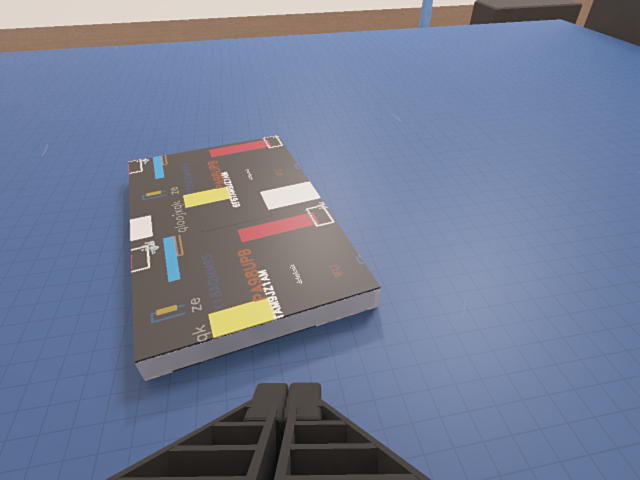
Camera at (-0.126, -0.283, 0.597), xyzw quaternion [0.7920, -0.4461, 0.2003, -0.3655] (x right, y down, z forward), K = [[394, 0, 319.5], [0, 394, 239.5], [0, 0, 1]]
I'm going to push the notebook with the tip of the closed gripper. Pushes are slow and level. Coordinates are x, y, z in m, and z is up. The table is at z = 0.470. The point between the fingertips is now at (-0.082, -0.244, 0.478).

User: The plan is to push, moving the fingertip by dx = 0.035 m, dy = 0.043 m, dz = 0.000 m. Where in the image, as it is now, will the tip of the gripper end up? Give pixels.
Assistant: (252, 285)

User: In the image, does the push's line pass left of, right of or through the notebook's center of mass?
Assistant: Through it

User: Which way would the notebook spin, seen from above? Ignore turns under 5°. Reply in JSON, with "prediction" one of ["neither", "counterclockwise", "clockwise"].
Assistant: {"prediction": "neither"}
